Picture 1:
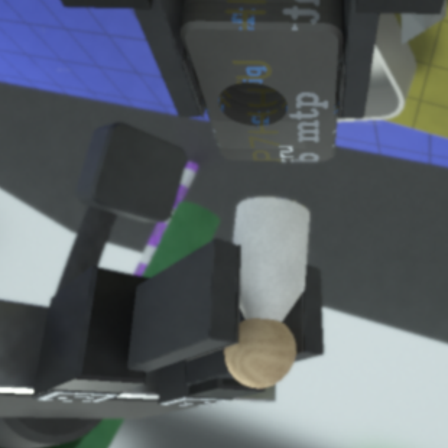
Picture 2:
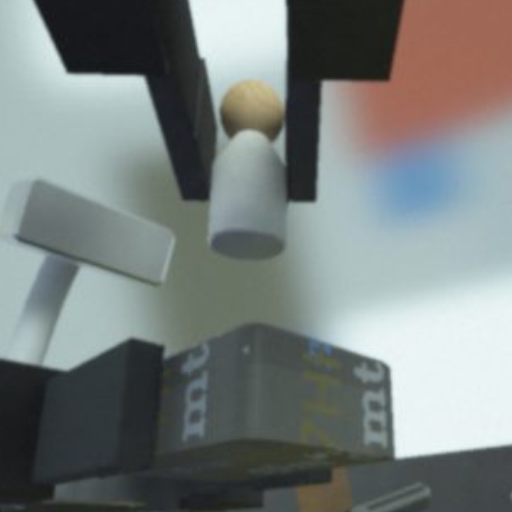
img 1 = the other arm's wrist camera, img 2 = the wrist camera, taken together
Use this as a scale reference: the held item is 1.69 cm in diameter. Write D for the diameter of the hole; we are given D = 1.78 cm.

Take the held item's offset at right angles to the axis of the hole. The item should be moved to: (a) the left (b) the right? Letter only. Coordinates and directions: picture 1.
a
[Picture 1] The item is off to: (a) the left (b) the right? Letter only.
b
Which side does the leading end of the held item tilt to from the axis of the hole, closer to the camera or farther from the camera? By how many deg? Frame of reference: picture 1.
5 degrees closer
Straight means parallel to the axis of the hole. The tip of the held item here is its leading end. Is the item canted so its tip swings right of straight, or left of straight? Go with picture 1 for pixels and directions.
Right
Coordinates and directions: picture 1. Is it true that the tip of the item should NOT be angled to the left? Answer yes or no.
no
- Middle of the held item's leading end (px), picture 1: (273, 209)
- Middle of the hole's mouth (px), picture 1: (253, 105)
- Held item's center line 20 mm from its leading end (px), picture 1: (266, 293)
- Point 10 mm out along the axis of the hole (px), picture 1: (251, 138)
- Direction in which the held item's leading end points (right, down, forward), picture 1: [0.05, -0.95, 0.30]
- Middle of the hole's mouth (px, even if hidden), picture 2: (216, 371)
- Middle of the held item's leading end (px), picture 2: (247, 246)
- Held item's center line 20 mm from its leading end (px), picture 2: (250, 164)
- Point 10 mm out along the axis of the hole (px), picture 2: (219, 323)
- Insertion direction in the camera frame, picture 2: [0.01, 0.94, -0.33]
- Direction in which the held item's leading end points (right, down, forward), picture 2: [0.00, 0.97, -0.24]
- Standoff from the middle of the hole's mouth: 29.6 mm
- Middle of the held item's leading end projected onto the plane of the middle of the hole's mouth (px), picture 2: (242, 377)
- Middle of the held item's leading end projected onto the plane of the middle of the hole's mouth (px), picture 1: (277, 105)
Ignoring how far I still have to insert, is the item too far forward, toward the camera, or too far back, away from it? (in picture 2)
It's too far back.
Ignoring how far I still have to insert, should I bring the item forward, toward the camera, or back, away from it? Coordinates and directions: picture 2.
I should bring it forward.
